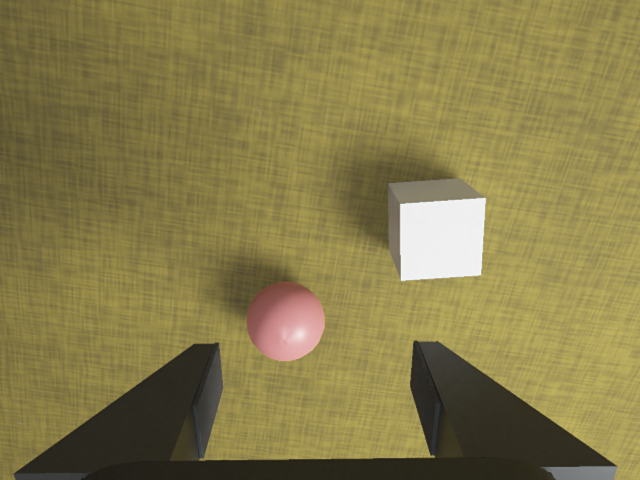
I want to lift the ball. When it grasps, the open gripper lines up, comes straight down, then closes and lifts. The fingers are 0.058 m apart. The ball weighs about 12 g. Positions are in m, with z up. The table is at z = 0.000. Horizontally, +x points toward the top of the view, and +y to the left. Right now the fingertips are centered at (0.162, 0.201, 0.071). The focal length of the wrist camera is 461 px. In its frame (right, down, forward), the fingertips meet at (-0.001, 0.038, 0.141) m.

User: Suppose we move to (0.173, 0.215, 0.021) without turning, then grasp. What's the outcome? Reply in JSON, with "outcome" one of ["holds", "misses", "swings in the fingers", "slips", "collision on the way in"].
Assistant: {"outcome": "misses"}

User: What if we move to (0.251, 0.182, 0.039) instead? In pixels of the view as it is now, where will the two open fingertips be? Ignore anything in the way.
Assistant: (282, 53) and (474, 52)
